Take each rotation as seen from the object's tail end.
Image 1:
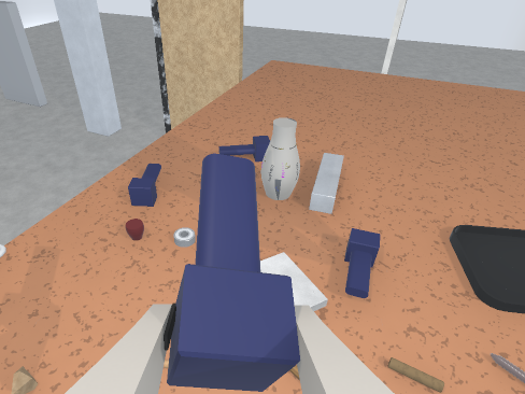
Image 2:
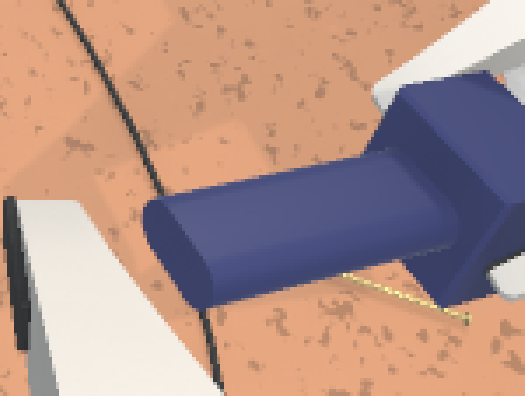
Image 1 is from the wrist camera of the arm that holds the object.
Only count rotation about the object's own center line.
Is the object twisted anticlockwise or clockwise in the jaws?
clockwise
